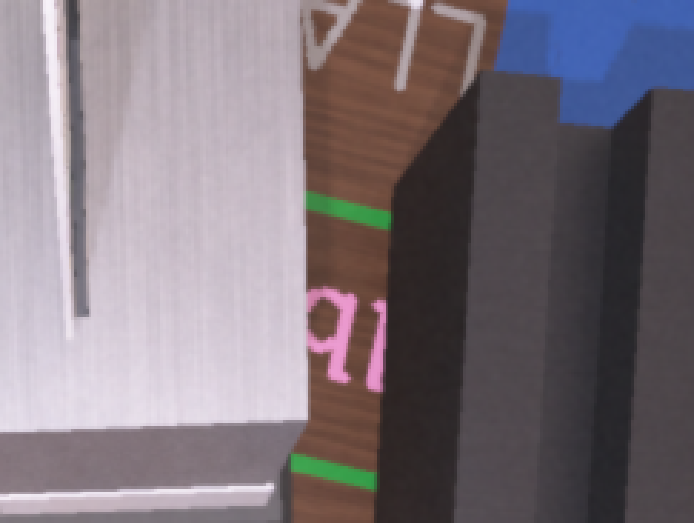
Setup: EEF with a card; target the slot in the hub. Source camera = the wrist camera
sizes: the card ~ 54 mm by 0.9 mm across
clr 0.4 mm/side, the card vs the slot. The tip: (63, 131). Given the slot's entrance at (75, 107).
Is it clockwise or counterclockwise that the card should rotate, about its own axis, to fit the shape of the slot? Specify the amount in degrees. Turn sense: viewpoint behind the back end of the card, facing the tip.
0°
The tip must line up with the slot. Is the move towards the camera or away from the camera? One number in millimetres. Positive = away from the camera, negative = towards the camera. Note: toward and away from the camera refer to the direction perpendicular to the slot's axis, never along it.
4.3
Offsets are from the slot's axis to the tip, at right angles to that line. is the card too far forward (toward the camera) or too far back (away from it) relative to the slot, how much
too far forward, 4.3 mm
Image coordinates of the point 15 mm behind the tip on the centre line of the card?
(60, 71)
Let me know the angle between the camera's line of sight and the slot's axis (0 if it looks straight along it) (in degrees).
26
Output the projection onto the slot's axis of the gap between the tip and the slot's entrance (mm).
2.7
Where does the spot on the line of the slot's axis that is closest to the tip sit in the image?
(75, 97)
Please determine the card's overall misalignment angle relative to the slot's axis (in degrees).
0
